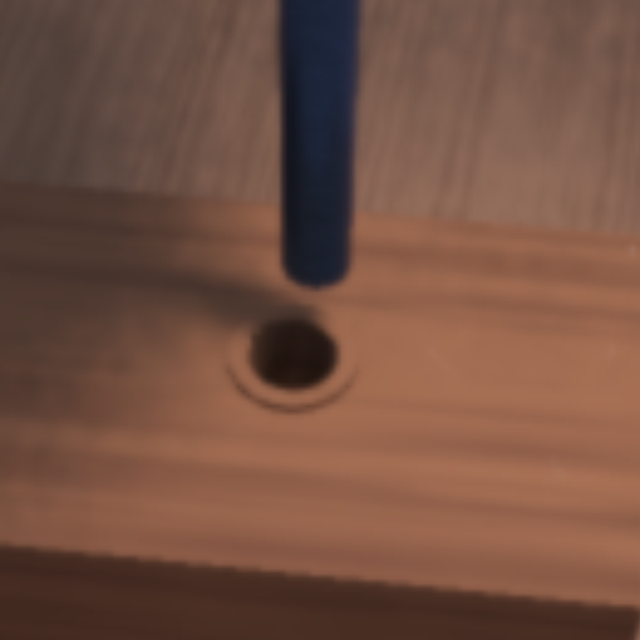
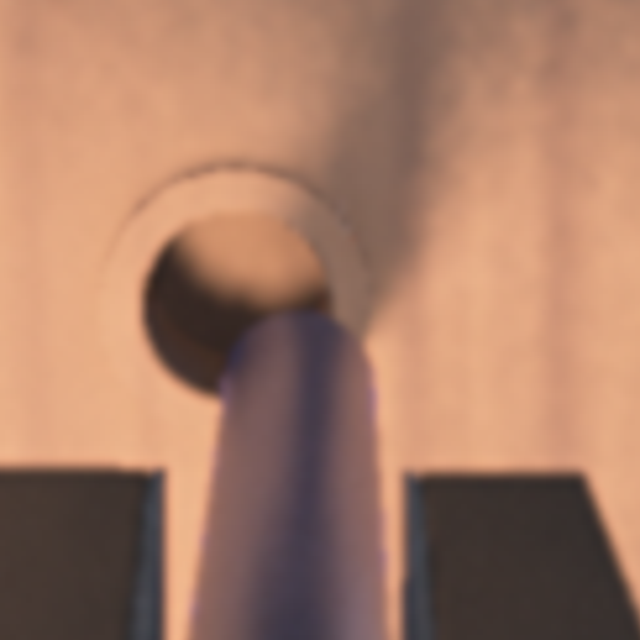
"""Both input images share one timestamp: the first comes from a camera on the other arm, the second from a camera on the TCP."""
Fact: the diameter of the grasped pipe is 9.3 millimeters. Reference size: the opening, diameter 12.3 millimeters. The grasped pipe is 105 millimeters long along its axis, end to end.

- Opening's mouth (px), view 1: (293, 353)
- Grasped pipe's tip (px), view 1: (316, 262)
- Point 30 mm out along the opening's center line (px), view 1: (293, 202)
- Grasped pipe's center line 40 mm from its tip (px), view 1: (319, 32)
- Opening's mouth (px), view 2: (235, 307)
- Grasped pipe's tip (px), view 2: (300, 386)
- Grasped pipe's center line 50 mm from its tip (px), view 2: (292, 573)
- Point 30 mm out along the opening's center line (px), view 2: (228, 391)
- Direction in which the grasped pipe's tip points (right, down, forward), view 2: [0.02, -0.28, 0.96]
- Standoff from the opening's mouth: 0.0146 m
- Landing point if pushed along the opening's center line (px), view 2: (299, 345)
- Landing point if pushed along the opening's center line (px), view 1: (315, 332)

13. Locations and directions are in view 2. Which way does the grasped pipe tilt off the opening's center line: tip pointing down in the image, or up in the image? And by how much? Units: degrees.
0 degrees

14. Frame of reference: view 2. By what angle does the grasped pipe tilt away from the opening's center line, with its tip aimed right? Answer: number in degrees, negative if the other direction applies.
1

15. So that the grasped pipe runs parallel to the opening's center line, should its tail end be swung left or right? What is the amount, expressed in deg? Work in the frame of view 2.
Right, 1 degree

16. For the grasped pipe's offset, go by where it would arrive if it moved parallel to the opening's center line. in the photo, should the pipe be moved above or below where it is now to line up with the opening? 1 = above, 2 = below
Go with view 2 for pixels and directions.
1

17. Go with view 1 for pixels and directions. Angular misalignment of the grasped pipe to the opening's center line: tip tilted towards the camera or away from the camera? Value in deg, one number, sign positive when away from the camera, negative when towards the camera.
1

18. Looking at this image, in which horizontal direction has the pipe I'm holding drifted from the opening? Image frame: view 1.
To the right.

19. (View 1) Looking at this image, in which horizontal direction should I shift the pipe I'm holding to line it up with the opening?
To the left.

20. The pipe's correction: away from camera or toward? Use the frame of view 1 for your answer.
Toward the camera.

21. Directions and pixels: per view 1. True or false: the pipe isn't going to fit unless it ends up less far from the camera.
True
